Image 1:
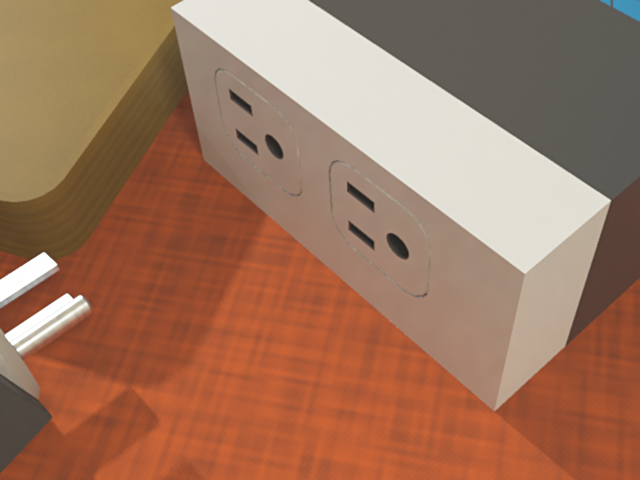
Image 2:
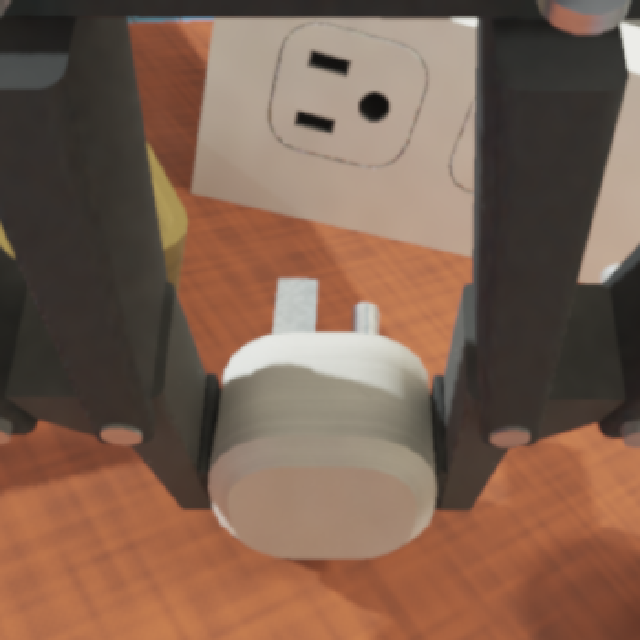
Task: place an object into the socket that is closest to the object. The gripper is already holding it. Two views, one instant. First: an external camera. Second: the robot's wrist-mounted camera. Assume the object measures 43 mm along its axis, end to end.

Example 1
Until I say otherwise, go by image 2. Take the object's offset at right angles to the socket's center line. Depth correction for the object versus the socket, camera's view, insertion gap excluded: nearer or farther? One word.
nearer

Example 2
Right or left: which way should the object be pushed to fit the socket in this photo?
It should be pushed to the right.

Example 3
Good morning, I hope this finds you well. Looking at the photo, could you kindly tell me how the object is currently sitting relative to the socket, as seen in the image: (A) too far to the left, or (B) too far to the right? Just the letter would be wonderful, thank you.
A

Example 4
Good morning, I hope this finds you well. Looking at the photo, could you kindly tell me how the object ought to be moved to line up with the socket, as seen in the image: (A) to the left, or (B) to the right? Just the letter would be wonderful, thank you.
B

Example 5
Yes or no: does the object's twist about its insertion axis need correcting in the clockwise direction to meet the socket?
Yes

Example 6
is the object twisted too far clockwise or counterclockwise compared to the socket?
counterclockwise

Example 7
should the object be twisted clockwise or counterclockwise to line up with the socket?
clockwise
